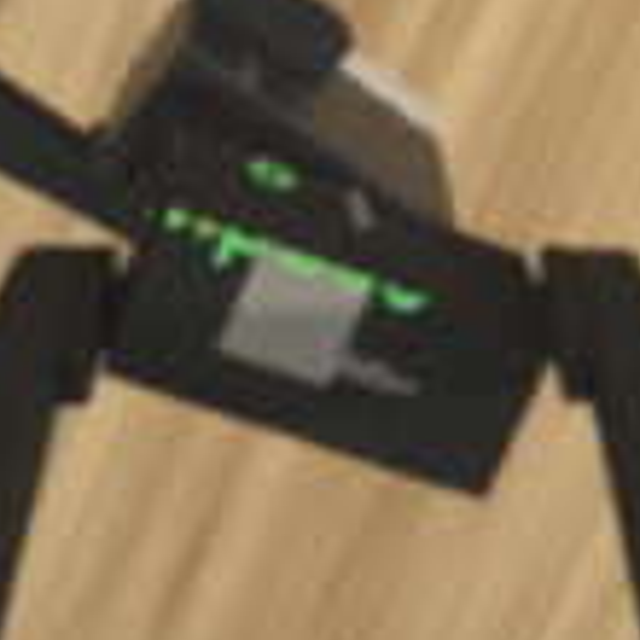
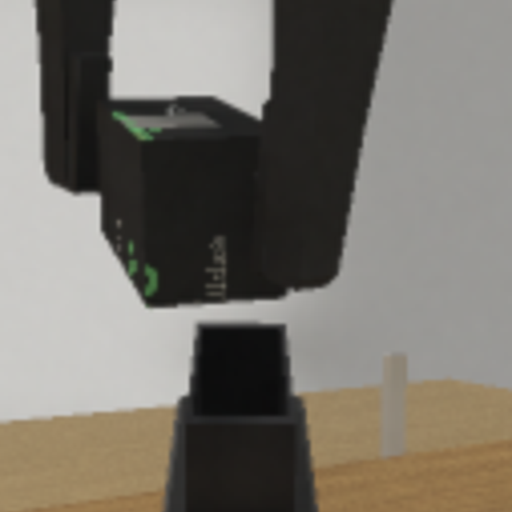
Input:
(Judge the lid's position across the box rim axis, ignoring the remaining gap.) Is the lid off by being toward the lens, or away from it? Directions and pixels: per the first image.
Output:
Toward the lens, 3.9 mm.
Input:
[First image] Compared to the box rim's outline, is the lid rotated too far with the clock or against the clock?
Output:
against
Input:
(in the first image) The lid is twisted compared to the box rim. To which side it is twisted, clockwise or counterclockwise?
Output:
Counterclockwise
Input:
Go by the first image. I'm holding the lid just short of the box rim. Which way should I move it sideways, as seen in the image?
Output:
Left.
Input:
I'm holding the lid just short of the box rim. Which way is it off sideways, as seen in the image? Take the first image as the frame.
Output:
Right.
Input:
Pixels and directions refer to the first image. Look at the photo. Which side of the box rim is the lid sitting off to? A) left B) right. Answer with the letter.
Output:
B
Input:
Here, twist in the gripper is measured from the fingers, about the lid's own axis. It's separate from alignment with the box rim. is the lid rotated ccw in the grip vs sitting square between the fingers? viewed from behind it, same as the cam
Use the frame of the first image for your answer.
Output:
no
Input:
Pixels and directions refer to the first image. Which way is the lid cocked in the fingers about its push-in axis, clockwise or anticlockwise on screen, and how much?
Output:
clockwise, 22°
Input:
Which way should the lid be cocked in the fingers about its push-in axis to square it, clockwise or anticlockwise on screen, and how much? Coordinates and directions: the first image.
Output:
anticlockwise, 22°
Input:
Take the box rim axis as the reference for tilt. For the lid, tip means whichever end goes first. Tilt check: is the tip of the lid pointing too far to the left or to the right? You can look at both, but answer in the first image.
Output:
left
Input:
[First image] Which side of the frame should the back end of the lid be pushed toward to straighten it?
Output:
Left
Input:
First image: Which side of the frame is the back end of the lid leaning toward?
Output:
Right
